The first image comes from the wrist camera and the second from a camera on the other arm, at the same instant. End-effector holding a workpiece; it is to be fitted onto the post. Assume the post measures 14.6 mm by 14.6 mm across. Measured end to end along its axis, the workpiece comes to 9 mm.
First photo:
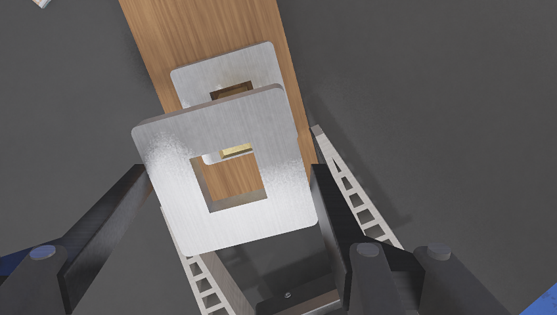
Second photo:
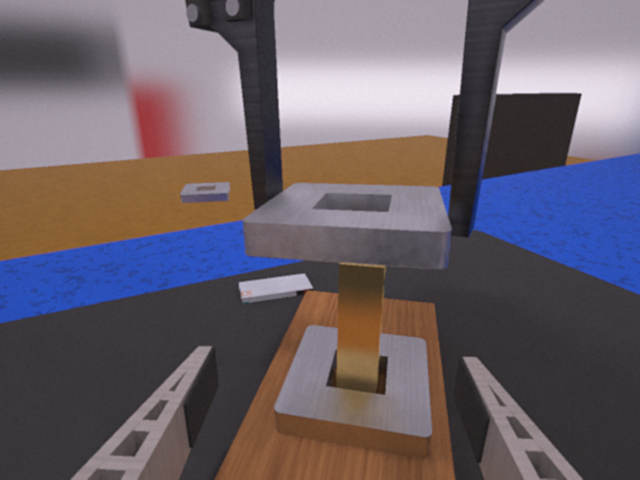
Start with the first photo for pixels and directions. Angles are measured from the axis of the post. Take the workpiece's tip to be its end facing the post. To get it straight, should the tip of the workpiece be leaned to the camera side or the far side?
Lean it 1.6° to the camera side.
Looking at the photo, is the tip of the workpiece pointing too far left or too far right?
It's pointing too far right.
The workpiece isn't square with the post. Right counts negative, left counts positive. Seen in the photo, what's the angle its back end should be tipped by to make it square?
-2.3°
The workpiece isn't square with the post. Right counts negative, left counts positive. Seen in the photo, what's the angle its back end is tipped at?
2.3°
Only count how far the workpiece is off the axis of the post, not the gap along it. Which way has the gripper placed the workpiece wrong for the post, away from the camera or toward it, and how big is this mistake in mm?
Away from the camera, 8.1 mm.
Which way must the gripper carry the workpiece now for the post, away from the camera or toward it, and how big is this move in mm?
Toward the camera, 8.1 mm.
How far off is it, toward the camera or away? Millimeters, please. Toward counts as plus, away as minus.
-8.1 mm
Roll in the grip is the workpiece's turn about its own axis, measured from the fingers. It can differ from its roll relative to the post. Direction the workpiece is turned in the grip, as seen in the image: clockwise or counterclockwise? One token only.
counterclockwise
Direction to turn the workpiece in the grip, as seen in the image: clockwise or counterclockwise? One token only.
clockwise
